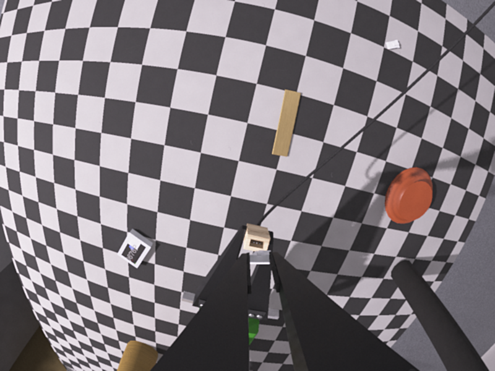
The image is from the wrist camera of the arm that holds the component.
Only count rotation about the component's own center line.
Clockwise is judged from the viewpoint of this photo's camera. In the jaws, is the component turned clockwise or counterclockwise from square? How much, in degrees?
Counterclockwise, 0.1°
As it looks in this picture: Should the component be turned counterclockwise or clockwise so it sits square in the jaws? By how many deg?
Clockwise, 0.1°
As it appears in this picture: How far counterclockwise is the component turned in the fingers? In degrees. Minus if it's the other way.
0.1
